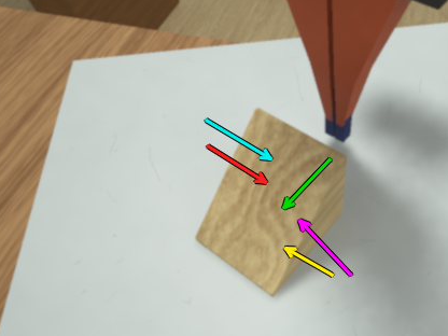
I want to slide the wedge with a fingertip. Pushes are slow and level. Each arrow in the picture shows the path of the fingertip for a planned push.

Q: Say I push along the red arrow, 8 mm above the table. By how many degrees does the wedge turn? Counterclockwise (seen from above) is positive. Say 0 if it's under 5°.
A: -10
